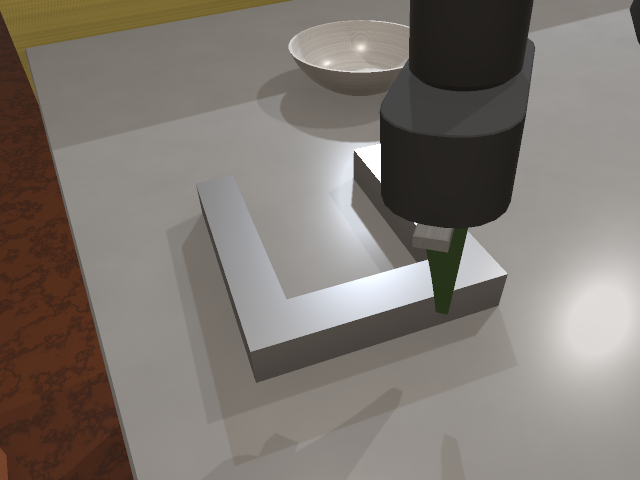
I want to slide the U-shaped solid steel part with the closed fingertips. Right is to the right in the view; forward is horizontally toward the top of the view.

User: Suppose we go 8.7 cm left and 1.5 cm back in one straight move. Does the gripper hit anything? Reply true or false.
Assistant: false
